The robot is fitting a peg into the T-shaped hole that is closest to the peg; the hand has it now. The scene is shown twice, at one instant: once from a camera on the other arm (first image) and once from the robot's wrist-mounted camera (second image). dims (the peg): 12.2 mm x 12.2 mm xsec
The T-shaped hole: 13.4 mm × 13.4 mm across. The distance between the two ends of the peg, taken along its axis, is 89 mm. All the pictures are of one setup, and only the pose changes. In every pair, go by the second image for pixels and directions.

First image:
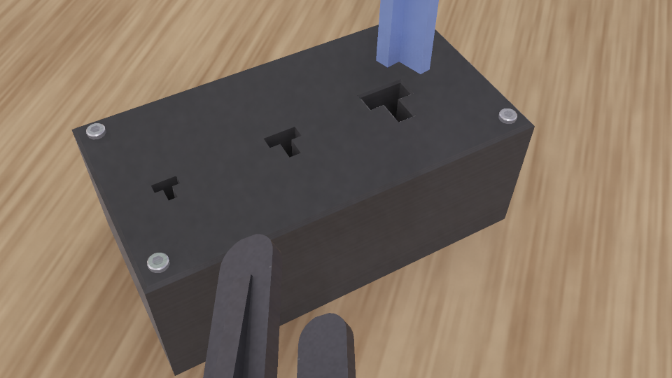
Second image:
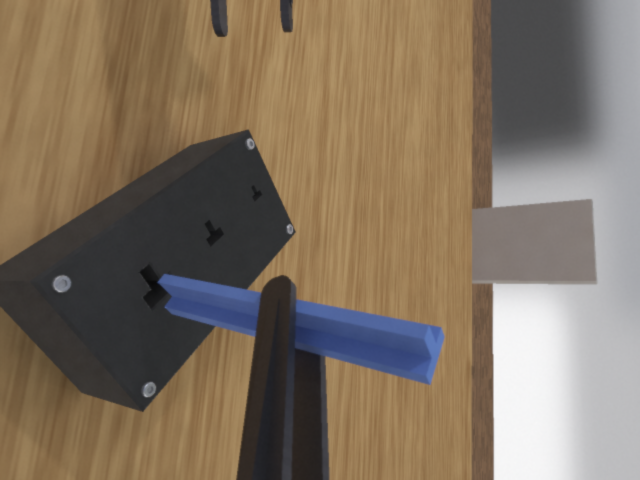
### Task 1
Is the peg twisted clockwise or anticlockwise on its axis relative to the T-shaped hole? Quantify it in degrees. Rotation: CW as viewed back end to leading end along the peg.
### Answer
Anticlockwise, 13°
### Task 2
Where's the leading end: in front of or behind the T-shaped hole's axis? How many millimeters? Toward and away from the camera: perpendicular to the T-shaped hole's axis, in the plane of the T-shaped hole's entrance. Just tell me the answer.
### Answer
In front, 2.7 mm

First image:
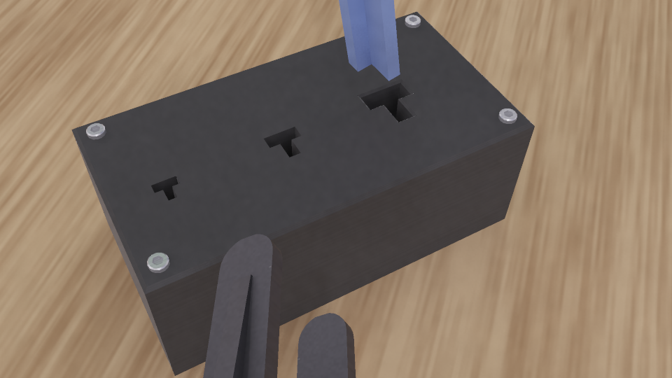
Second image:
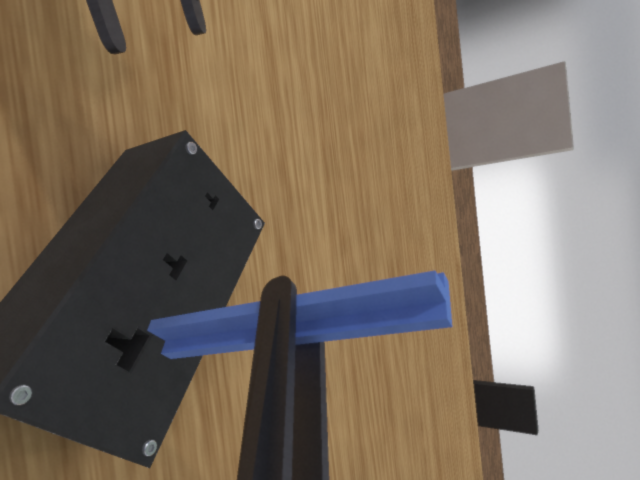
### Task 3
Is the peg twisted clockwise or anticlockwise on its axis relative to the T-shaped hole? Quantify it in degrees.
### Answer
Anticlockwise, 3°
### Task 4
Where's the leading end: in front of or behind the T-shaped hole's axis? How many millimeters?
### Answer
Behind, 2.2 mm
